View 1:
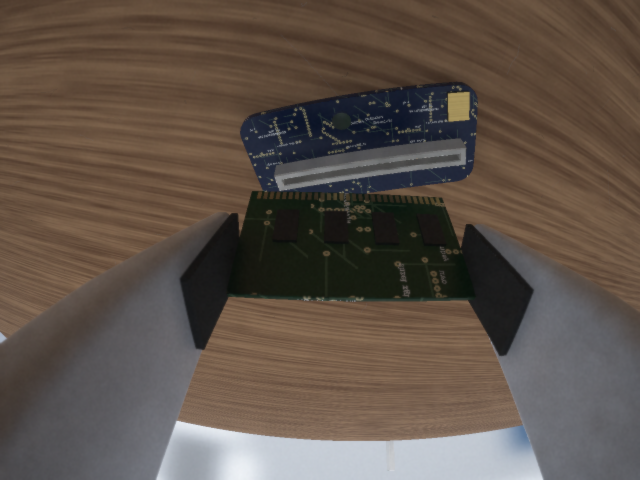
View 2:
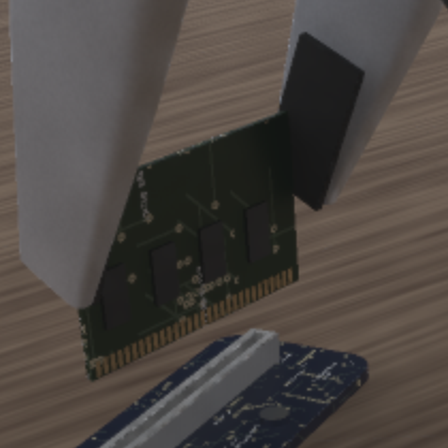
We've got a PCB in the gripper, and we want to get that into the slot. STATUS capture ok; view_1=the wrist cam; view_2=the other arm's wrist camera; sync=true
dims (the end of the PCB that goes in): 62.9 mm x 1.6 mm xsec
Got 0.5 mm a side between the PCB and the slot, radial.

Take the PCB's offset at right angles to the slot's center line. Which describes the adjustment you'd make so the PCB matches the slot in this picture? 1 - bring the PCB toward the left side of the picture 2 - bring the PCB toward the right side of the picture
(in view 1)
2

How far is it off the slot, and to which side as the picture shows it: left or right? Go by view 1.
8.6 mm to the left

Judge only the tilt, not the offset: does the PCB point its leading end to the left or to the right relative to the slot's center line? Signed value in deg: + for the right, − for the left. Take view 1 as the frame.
0

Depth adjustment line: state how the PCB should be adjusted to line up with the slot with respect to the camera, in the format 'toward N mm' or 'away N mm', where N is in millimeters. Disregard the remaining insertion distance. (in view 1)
toward 1.1 mm

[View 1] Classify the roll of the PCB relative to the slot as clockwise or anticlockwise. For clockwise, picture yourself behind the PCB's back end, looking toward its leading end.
Clockwise

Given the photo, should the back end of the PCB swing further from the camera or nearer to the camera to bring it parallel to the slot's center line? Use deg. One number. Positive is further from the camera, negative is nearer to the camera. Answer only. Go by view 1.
0

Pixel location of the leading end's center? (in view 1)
(349, 194)

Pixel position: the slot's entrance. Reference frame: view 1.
(371, 168)

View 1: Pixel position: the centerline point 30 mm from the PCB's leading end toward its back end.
(354, 268)

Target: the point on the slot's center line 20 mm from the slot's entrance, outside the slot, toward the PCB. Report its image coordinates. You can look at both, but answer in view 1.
(378, 206)

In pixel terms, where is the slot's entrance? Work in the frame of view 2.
(186, 392)

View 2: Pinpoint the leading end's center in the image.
(199, 327)

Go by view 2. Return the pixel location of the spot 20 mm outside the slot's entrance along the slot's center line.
(177, 307)

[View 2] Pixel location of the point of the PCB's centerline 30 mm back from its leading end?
(186, 195)

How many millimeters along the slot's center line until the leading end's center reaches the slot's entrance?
11.4 mm

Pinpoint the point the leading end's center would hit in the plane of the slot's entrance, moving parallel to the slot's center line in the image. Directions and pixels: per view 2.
(203, 374)

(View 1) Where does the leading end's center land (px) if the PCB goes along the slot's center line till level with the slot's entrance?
(347, 174)
